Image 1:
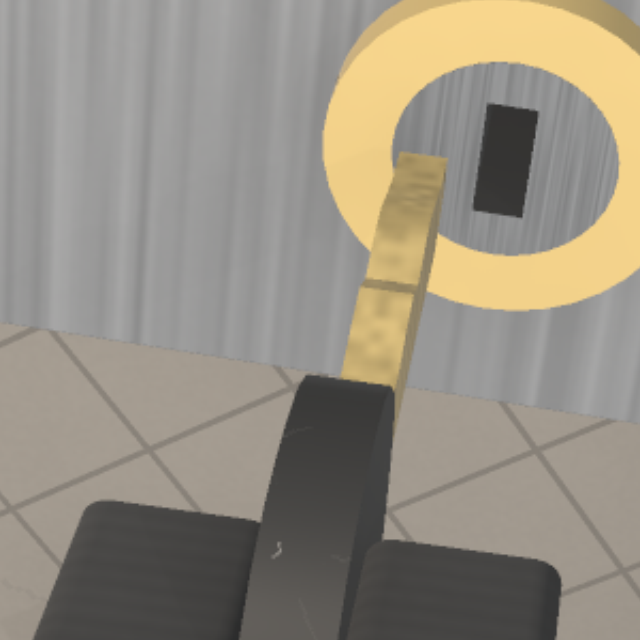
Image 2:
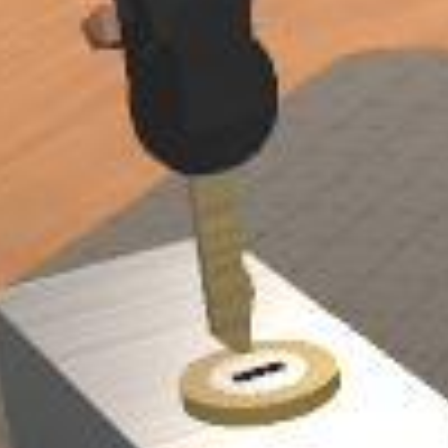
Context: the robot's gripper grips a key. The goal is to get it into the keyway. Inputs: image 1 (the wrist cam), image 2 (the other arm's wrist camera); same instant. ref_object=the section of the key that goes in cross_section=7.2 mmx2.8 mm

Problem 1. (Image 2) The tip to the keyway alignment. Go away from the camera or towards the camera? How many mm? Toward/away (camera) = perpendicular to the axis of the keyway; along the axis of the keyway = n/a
towards, 4.2 mm

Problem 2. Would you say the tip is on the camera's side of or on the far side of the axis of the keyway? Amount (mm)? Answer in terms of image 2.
far side, 4.2 mm
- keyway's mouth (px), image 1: (505, 161)
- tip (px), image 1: (422, 170)
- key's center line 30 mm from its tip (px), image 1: (335, 529)
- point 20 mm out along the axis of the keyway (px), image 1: (465, 376)
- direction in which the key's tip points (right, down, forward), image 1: [0.08, -0.48, 0.87]
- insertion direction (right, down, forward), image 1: [0.08, -0.48, 0.87]
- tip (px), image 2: (241, 349)
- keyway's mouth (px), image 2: (258, 372)
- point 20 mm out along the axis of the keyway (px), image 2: (238, 232)
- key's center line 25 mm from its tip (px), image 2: (215, 174)
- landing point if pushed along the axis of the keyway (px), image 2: (242, 362)
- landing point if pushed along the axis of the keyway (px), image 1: (426, 153)
